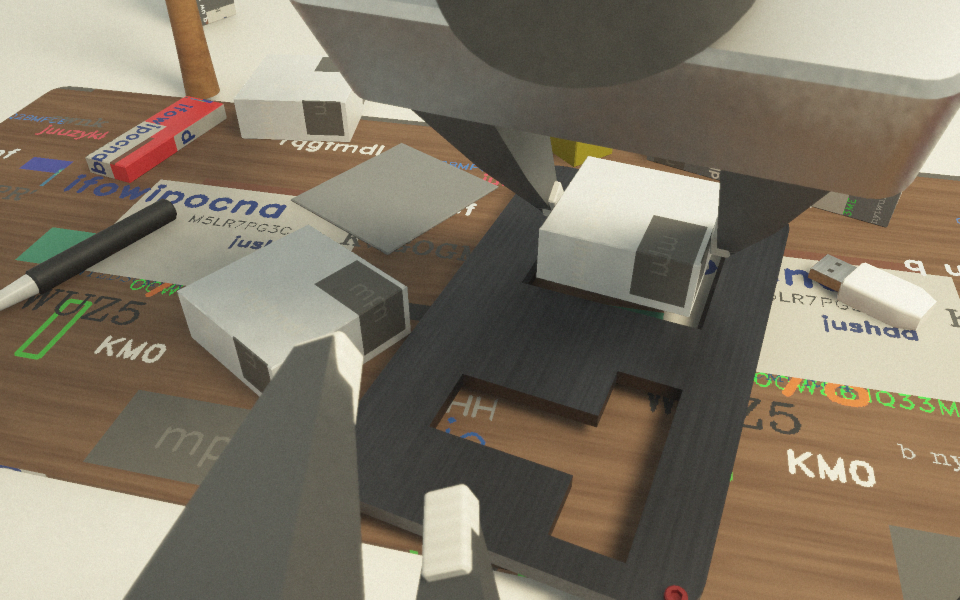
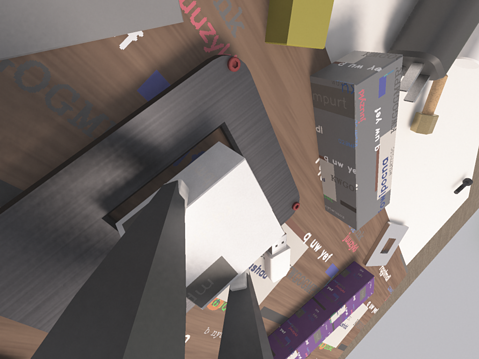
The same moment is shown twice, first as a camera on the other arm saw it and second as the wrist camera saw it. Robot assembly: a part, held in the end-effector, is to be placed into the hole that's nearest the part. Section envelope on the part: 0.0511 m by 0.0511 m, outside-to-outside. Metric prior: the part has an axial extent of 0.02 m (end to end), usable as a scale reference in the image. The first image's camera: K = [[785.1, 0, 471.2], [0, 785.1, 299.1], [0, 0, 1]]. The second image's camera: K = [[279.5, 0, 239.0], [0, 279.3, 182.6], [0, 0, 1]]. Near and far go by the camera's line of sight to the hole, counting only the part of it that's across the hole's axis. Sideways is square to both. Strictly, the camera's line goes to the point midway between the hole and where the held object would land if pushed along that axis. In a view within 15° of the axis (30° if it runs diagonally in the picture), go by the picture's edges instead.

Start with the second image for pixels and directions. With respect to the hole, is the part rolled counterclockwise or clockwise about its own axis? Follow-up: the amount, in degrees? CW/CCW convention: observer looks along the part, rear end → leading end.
0°

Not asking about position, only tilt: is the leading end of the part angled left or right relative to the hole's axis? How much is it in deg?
0°

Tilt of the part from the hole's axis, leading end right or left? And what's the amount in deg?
0°

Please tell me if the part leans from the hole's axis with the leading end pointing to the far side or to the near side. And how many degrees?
0°

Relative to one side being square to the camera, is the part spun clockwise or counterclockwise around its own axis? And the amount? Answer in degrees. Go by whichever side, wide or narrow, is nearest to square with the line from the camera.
0°

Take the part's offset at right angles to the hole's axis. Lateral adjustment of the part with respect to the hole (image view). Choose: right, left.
Right
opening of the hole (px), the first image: (632, 254)
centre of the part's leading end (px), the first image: (631, 254)
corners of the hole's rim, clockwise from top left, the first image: (580, 197), (729, 230), (697, 325), (527, 281)
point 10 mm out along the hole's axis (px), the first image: (636, 231)
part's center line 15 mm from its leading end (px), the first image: (636, 218)
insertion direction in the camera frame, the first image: [0.01, 0.77, 0.64]
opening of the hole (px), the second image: (202, 212)
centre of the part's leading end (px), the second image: (200, 217)
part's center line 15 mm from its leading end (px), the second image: (215, 235)
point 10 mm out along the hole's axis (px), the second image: (212, 223)
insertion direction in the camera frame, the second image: [-0.53, -0.42, 0.73]
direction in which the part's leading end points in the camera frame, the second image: [-0.54, -0.42, 0.73]
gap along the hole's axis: 0.15 cm
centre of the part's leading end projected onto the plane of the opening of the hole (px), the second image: (198, 215)
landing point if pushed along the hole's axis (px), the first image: (630, 258)
